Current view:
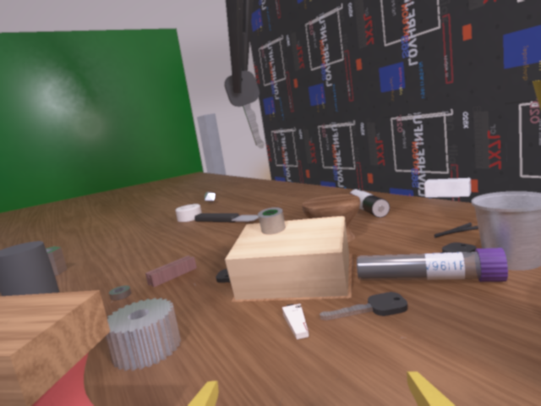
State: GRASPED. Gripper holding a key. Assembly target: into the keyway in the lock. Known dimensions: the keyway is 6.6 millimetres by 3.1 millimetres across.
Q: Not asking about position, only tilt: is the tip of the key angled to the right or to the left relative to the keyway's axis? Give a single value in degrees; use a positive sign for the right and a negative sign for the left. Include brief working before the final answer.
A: Tip at [261, 148]
30 mm back along its center line: [247, 106]
If it were straight, that would be at [253, 105]
The difference has a component of 5.7 px to the left
At about 1.48 px/mm, that's 5.7 / 1.48 = 3.9 mm
Its tail end leans asin(3.9 / 30) = 7° that way, so its tip points to the right
=> 7

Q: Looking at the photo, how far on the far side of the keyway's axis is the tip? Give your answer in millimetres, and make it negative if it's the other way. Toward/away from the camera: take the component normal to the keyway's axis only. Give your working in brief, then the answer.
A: Tip at [261, 148], keyway at [270, 212]
Gap along the axis ≈ 49.4 mm
Pushed straight in, it lands at [274, 212]
Its miss has a component of 0.5 px nearer to the camera
Scale that way ≈ 0.48 px/mm
Offset = 0.5 / 0.48 = 1.0 mm
=> -1.0

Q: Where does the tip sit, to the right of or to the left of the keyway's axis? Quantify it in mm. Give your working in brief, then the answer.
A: Tip at [261, 148], keyway at [270, 212]
Gap along the axis ≈ 49.4 mm
Pushed straight in, it lands at [274, 212]
Its miss has a component of 4.2 px to the right
Scale that way ≈ 1.33 px/mm
Offset = 4.2 / 1.33 = 3.2 mm
=> Right, 3.2 mm

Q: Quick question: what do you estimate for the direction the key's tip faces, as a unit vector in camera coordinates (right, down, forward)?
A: [0.31, 0.88, 0.36]

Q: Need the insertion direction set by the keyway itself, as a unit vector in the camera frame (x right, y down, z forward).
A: [0.18, 0.92, 0.34]
